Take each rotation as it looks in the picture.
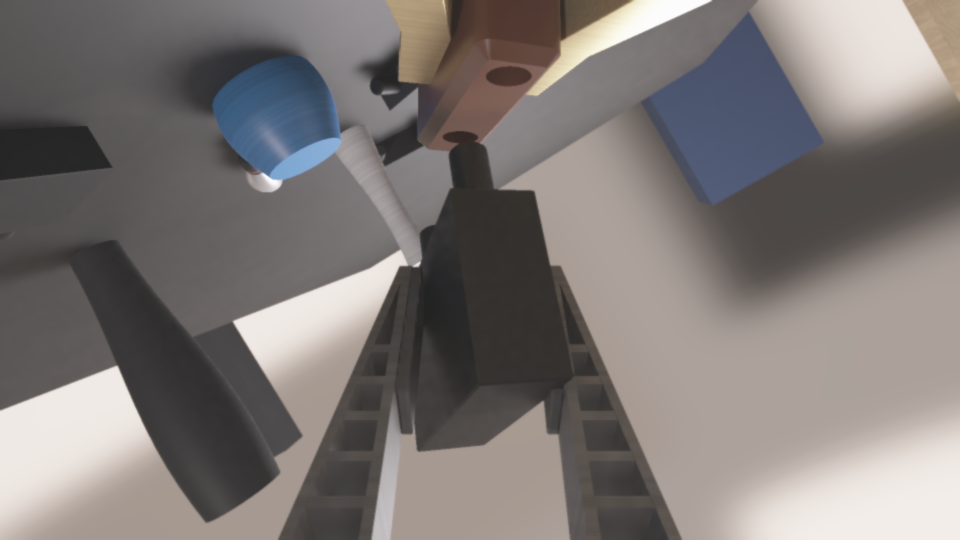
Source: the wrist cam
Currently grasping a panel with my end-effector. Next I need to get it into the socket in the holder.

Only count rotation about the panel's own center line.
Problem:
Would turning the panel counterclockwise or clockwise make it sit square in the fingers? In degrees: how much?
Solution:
counterclockwise, 15°
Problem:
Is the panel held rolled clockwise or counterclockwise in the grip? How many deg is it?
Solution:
clockwise, 15°
